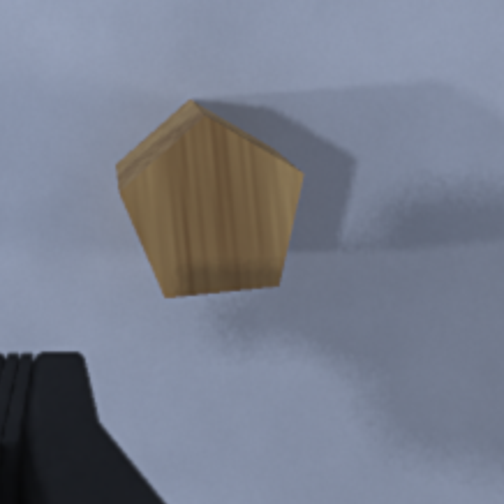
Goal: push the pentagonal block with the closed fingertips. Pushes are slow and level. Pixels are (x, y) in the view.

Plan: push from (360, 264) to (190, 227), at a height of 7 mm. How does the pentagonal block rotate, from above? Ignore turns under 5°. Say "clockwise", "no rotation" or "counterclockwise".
clockwise
